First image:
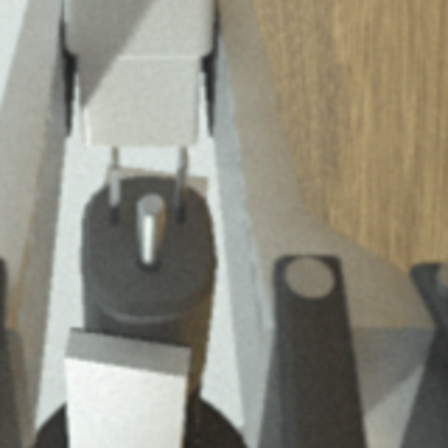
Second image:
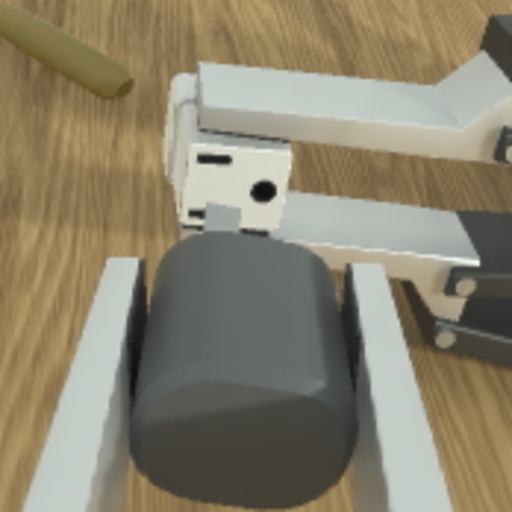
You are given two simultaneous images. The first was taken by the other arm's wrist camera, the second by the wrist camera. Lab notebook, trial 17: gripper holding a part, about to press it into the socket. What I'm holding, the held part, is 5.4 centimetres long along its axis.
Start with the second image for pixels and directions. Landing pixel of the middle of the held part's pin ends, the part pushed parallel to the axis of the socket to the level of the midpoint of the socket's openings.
[233, 197]
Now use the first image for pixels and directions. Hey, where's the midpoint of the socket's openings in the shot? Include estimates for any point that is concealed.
[139, 105]
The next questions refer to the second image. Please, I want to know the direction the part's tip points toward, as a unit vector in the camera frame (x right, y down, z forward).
[-0.01, -0.53, 0.85]
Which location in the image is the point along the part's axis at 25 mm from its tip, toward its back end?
[243, 321]
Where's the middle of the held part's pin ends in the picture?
[243, 241]
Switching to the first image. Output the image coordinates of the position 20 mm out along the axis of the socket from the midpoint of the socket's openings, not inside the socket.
[139, 192]
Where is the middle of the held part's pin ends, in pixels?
[150, 176]
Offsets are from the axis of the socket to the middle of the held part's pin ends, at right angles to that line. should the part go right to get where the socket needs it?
no
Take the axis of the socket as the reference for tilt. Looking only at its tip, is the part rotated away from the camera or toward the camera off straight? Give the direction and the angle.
Toward the camera, 8°
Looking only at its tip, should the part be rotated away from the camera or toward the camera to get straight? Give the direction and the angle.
Away from the camera, 8°
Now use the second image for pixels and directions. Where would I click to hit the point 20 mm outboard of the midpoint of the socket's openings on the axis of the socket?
[248, 244]
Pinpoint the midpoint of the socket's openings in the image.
[235, 189]
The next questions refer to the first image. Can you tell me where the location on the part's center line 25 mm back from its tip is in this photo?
[147, 258]
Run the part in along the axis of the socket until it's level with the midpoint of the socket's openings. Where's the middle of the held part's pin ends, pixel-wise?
[151, 105]
